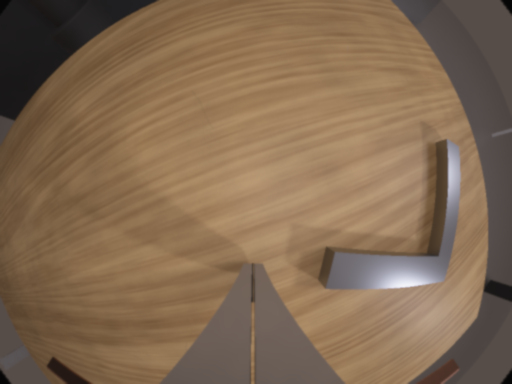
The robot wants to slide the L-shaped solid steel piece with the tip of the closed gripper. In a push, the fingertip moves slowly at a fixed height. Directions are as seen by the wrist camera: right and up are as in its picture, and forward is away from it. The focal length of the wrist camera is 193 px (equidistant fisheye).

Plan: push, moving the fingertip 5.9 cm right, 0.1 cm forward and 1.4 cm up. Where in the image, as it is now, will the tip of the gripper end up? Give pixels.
[354, 242]

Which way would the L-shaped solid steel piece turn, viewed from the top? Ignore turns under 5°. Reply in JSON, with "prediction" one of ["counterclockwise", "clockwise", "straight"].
{"prediction": "straight"}
